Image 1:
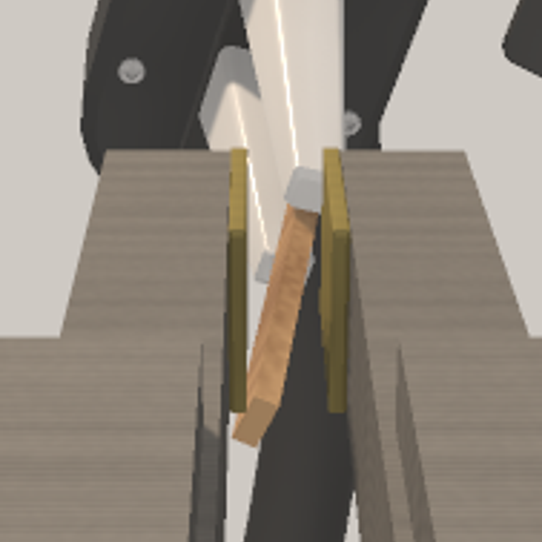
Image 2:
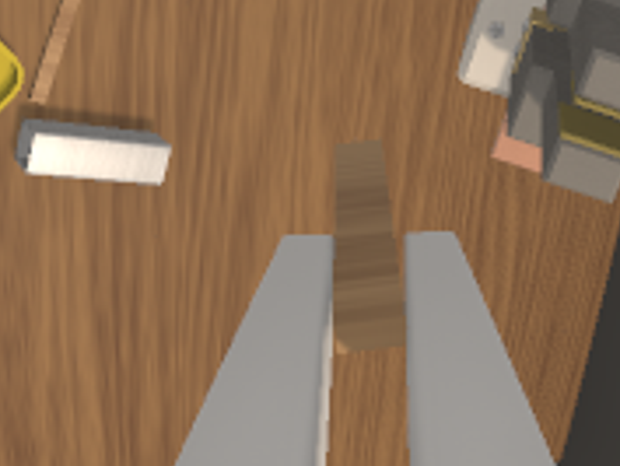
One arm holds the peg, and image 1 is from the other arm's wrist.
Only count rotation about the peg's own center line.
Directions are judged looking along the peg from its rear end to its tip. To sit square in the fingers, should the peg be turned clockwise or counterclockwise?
clockwise
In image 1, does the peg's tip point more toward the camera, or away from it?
toward
